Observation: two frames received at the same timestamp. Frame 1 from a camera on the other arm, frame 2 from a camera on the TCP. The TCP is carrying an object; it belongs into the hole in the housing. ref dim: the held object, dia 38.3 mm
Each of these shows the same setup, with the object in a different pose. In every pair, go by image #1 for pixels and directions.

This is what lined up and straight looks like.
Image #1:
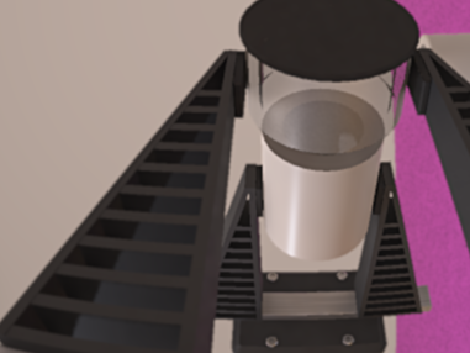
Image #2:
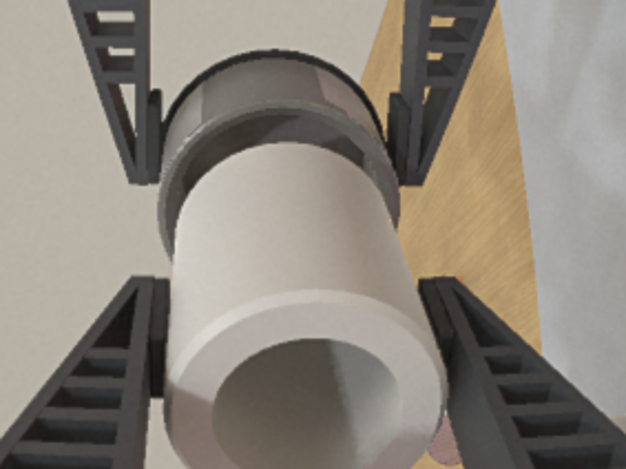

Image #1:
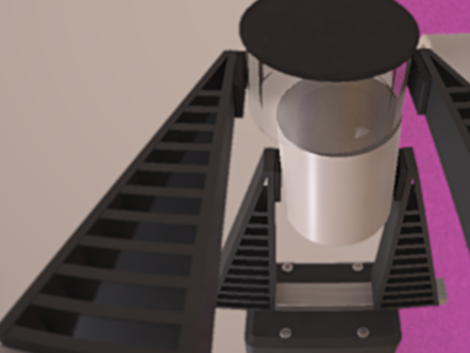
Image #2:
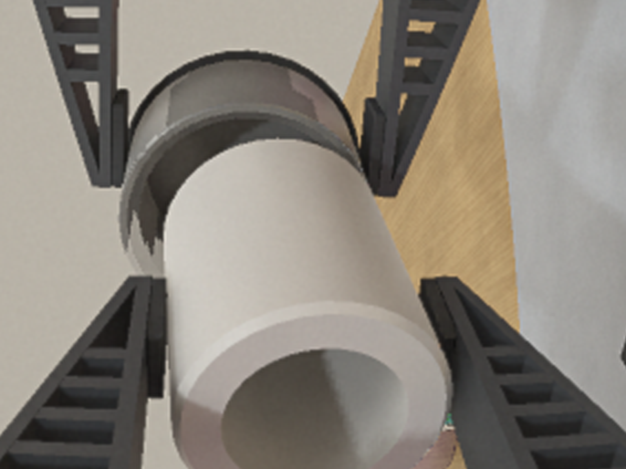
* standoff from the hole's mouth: 4 mm

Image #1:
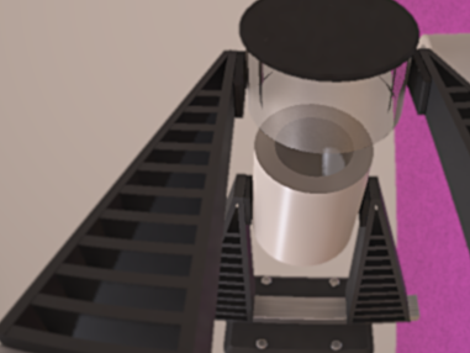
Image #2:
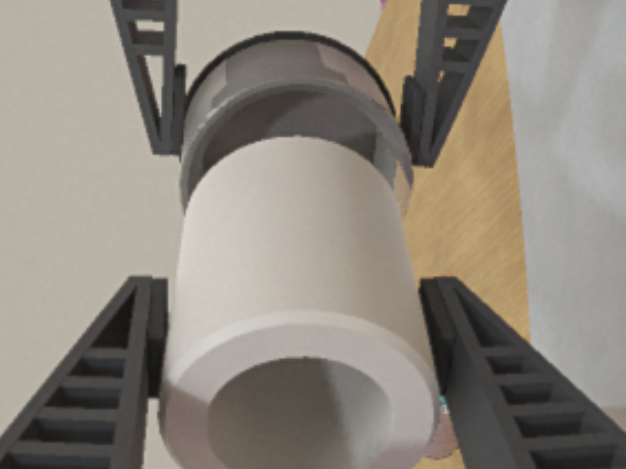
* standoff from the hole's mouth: 19 mm

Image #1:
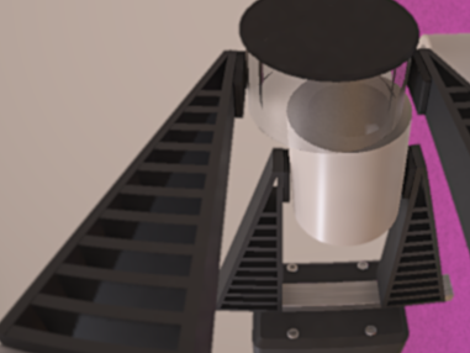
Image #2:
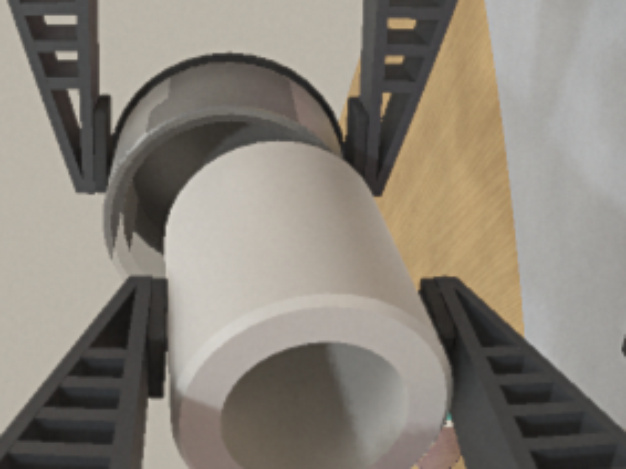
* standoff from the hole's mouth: 4 mm

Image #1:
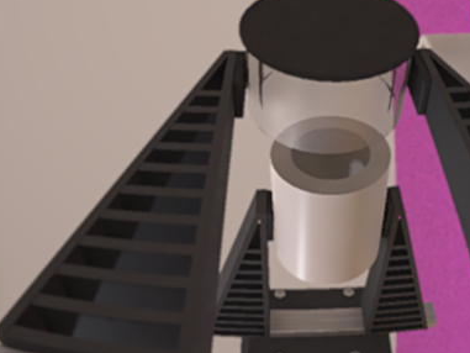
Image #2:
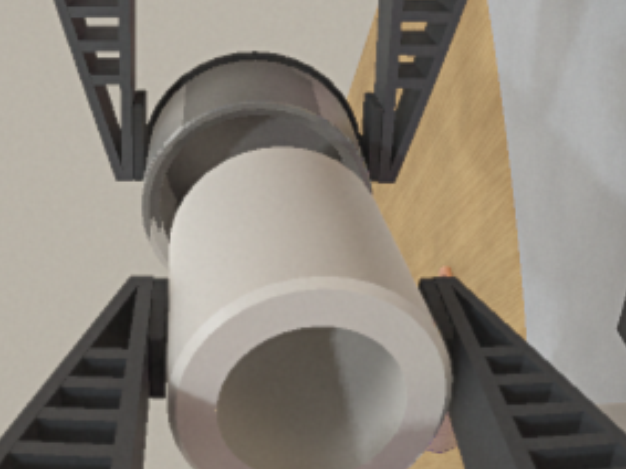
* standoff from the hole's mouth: 20 mm
